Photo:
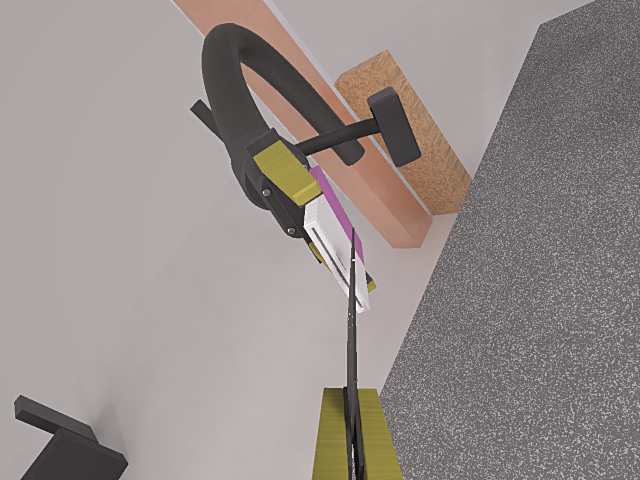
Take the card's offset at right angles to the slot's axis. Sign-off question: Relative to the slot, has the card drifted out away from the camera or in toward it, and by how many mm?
Out away from the camera, 1.0 mm

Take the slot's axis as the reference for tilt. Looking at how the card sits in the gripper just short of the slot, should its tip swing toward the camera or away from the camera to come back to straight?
Its tip should swing 6° toward the camera.

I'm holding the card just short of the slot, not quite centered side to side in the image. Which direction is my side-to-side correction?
Leftward.

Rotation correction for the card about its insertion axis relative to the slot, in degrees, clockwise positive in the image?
-27

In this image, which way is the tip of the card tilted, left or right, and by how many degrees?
Right, 2 degrees

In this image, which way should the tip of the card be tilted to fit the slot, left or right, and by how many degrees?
Left, 2 degrees

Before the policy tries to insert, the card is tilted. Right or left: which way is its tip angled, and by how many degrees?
Right, 2 degrees
